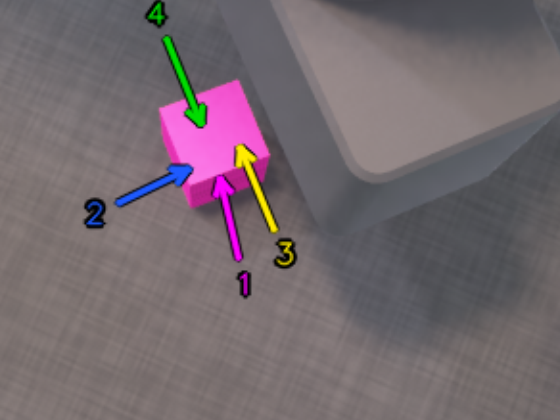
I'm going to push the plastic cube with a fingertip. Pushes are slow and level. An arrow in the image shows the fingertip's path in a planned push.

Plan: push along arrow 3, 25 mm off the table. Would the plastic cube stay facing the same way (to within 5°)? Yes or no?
No
